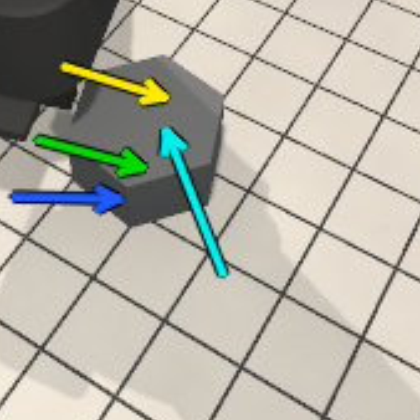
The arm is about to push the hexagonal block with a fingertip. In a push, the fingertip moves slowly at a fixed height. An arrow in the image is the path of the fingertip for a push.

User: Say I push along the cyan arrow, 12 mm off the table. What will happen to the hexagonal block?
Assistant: It slides, and turns counterclockwise by about 30° (seen from above).
